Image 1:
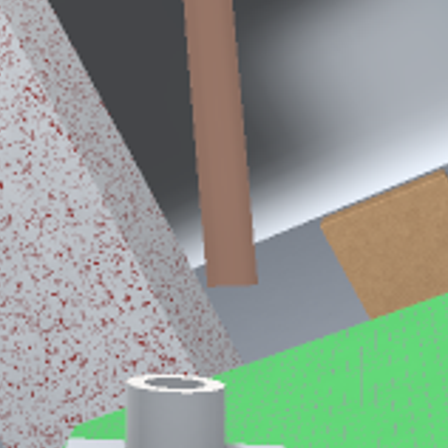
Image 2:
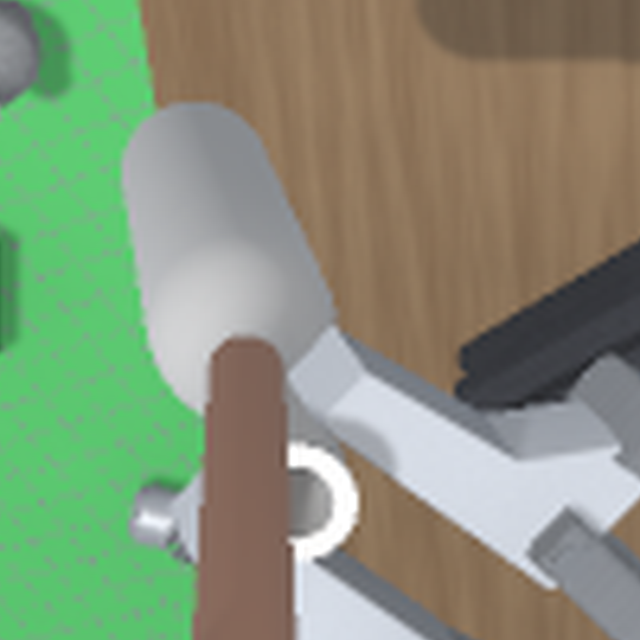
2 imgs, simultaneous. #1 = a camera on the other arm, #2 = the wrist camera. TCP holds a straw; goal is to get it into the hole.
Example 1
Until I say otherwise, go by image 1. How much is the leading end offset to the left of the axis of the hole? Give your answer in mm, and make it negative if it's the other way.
-7.9
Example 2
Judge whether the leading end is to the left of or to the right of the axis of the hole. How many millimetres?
Right, 7.9 mm
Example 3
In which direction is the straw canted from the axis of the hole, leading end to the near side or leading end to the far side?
Near side
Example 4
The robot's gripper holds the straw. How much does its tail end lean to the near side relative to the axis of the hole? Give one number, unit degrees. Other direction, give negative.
-4
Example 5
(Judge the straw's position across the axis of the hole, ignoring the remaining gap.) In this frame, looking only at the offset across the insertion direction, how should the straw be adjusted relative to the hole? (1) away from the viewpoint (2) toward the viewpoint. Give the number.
2
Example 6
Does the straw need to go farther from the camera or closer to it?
Closer to the camera, by 17.4 mm.
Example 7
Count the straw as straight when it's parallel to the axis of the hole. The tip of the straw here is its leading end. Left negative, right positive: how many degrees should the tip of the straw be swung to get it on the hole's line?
-4°
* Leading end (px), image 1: (232, 285)
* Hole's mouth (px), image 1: (175, 383)
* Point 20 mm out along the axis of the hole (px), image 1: (173, 230)
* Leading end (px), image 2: (246, 370)
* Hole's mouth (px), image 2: (295, 503)
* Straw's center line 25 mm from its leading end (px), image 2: (245, 463)
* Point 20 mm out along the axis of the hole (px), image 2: (320, 585)
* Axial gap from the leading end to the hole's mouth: 11.5 mm
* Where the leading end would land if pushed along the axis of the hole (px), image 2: (235, 334)
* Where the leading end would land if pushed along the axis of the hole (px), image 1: (233, 364)
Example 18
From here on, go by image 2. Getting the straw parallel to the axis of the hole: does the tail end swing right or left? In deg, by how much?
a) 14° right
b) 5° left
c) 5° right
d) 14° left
c
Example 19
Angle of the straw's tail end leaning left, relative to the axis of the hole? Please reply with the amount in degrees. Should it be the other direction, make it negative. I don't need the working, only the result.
5
